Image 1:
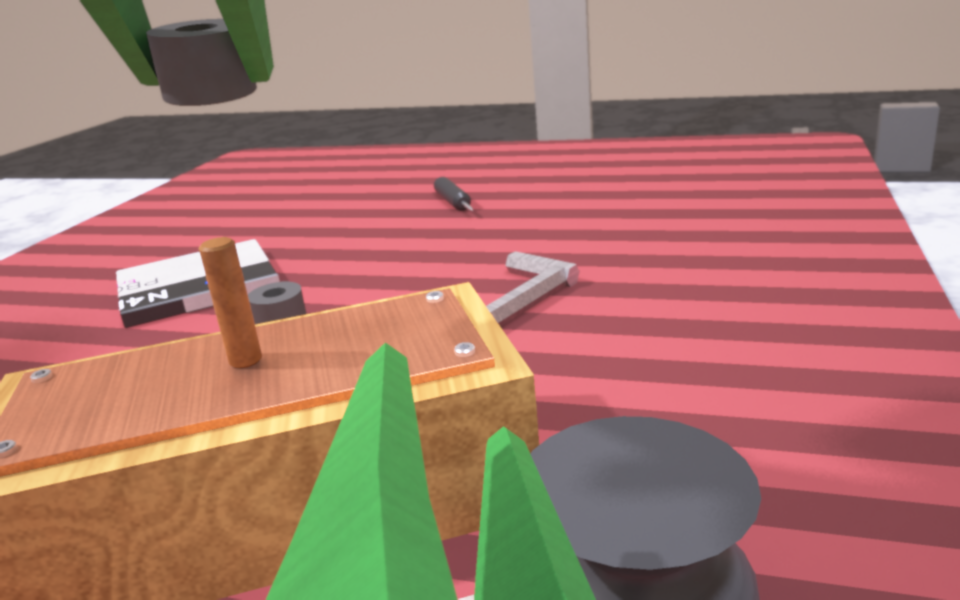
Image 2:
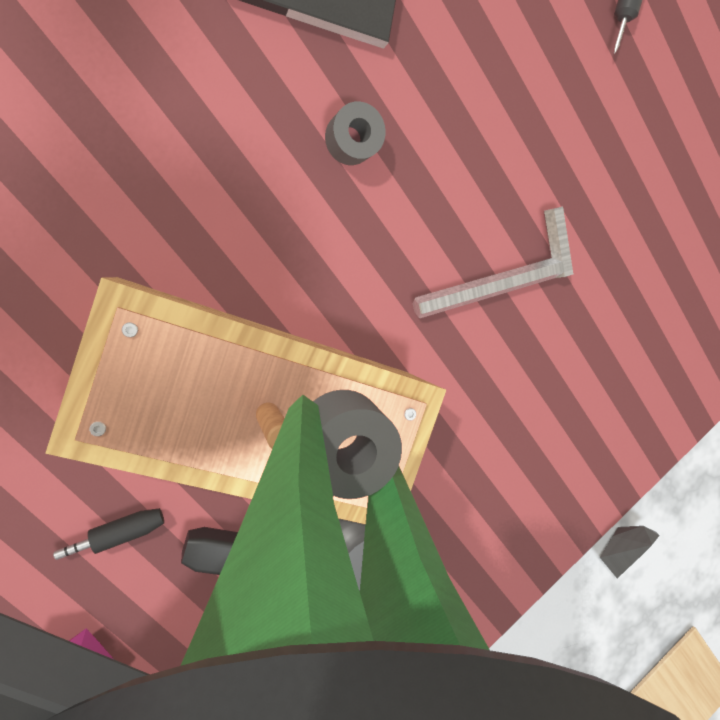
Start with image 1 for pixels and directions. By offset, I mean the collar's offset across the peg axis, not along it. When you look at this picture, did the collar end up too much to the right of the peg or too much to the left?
right

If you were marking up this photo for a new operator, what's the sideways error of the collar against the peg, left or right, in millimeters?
Right, 6.5 mm

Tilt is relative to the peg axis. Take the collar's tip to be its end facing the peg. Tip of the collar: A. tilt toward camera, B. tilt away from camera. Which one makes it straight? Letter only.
A

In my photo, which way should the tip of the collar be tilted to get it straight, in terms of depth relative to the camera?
Toward the camera

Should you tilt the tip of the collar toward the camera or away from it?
toward

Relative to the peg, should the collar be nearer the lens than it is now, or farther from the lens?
Nearer
